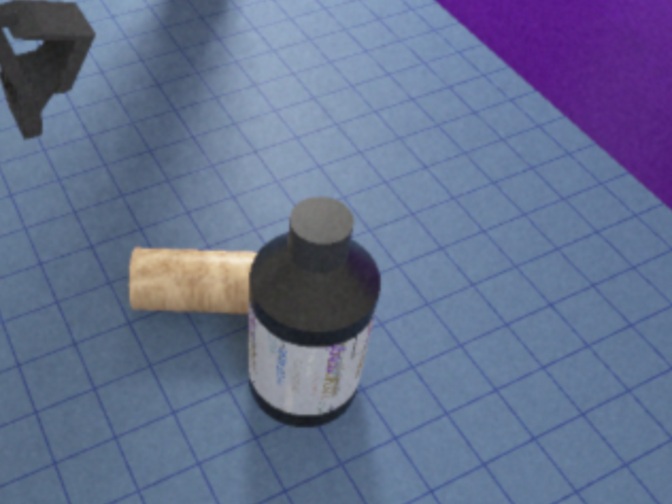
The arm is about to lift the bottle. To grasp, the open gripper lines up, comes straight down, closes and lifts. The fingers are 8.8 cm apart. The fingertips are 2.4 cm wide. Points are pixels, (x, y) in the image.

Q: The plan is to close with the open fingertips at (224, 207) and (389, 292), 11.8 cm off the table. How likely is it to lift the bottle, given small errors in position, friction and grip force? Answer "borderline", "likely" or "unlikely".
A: likely
